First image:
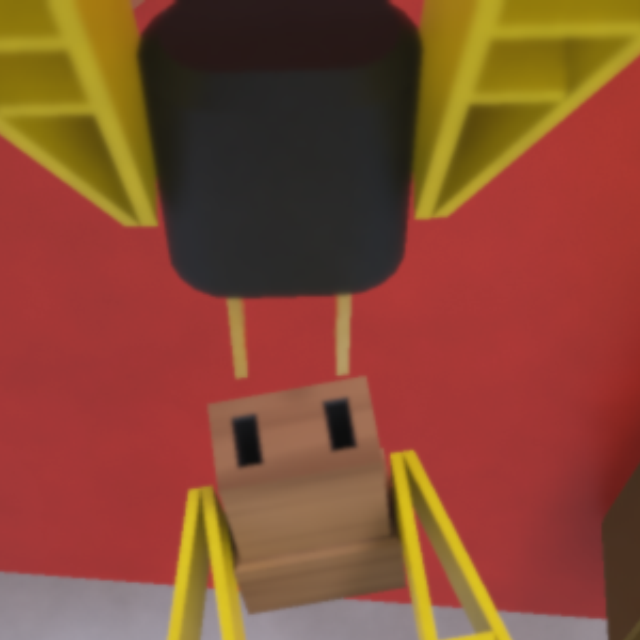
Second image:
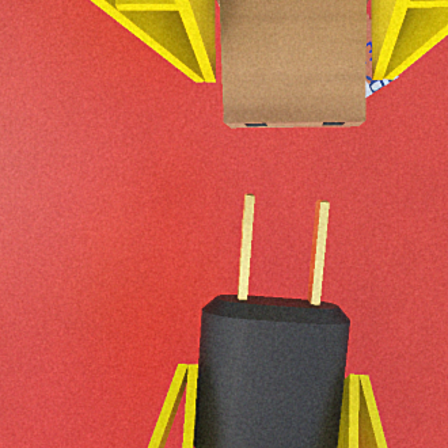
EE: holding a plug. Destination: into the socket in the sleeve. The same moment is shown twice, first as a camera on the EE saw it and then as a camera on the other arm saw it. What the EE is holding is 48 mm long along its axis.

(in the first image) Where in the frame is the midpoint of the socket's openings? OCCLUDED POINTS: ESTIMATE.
[293, 432]

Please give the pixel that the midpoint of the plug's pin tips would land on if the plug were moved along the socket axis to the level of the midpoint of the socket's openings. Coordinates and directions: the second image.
[285, 125]

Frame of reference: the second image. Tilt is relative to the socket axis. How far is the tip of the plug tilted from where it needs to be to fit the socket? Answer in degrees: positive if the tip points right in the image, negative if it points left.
+6°

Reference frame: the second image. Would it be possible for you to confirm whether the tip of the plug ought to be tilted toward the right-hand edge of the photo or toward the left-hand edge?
It ought to be tilted toward the left-hand edge.

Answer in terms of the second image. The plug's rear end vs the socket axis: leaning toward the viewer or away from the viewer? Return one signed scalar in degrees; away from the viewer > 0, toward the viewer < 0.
-1

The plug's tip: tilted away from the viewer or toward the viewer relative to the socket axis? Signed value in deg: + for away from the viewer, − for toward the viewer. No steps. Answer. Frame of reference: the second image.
1

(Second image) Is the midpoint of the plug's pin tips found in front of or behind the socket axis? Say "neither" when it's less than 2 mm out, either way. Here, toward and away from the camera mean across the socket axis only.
Behind

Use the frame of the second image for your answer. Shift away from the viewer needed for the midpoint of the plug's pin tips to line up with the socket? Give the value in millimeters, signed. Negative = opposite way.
-2.9

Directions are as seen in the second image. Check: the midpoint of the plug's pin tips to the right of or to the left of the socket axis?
Left

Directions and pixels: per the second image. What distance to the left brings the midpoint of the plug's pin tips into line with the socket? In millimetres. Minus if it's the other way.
-1.6

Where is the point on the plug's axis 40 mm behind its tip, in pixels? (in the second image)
[267, 419]

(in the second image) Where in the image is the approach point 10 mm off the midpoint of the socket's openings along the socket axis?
[295, 186]

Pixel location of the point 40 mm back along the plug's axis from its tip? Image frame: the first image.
[281, 97]

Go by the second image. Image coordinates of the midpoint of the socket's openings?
[294, 124]

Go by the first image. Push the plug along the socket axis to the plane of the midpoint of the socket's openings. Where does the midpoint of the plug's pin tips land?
[302, 412]

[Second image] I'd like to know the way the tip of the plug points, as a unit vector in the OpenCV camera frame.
[0.09, -0.98, -0.20]

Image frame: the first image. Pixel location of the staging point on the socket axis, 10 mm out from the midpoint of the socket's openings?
[283, 387]

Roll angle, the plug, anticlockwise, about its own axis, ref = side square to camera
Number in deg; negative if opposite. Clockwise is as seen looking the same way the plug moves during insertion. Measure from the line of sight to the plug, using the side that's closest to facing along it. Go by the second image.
-5

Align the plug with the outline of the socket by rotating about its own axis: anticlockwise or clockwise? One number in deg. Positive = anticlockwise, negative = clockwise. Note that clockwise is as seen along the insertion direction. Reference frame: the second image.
6

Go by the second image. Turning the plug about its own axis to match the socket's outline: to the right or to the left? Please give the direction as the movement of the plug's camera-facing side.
Left

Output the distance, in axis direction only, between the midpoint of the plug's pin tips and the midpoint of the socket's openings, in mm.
11.8 mm

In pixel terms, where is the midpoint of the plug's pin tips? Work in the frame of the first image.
[291, 358]

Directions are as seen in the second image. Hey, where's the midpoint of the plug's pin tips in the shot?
[286, 196]
